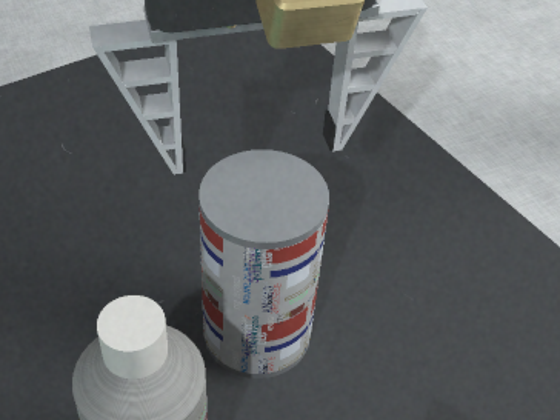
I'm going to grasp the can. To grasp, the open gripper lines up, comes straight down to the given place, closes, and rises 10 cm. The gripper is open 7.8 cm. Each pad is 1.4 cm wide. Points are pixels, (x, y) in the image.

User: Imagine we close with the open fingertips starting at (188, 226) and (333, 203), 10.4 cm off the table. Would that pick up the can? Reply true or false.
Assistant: true
